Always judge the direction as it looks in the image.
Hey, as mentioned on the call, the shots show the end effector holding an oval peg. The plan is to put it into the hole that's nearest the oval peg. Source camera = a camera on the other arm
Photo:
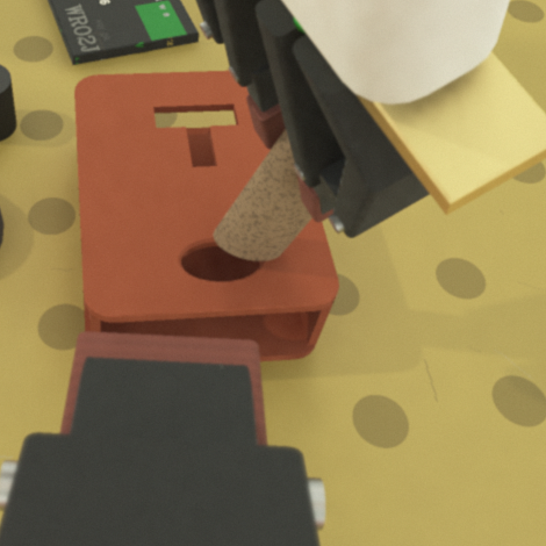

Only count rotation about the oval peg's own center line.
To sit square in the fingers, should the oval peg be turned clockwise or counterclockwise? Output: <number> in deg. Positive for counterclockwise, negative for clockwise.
27
